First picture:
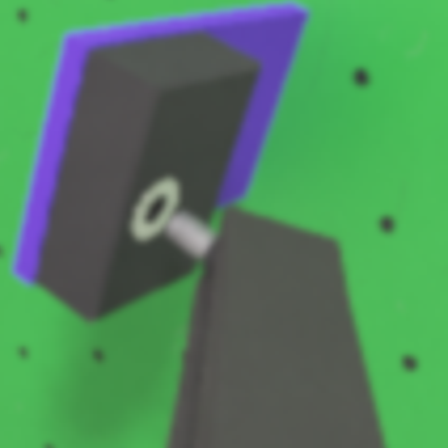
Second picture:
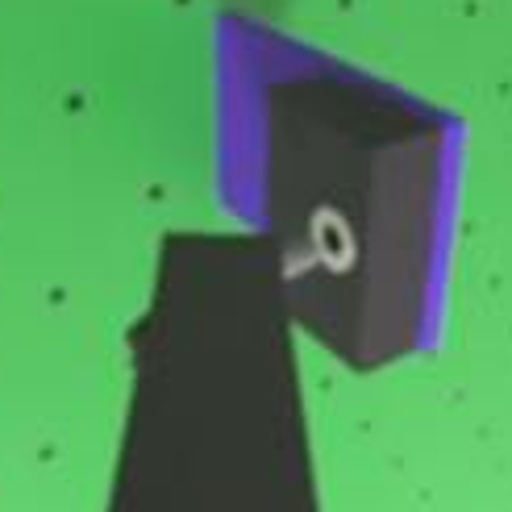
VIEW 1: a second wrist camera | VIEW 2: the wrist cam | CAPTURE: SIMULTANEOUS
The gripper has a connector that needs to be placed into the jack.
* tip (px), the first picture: (175, 223)
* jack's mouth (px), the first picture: (155, 209)
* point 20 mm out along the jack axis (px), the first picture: (242, 265)
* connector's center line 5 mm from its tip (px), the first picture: (194, 236)
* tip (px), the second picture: (312, 247)
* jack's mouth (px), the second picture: (332, 239)
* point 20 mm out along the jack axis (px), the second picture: (242, 273)
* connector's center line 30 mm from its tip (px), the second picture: (183, 318)
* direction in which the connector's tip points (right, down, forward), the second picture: [0.77, -0.41, 0.50]
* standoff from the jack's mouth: 4.8 mm
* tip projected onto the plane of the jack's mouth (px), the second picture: (333, 240)
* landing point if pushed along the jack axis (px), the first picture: (155, 210)
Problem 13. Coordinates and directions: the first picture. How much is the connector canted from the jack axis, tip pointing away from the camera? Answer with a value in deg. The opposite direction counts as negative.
8
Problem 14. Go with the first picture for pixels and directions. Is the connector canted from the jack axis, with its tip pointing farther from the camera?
yes
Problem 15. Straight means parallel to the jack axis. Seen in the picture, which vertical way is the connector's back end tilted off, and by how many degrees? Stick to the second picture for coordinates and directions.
Down, 7°
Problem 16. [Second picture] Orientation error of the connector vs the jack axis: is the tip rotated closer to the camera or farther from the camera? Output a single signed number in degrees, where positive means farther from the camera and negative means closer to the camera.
4
